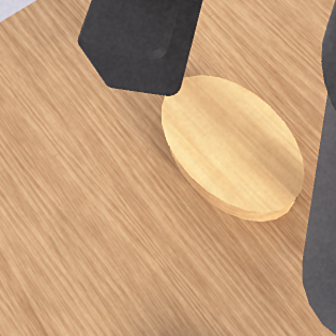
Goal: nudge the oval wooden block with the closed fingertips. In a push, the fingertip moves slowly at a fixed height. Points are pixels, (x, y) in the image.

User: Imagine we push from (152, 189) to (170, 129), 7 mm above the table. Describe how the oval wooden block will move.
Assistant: It slides, and turns clockwise by about 15° (seen from above).
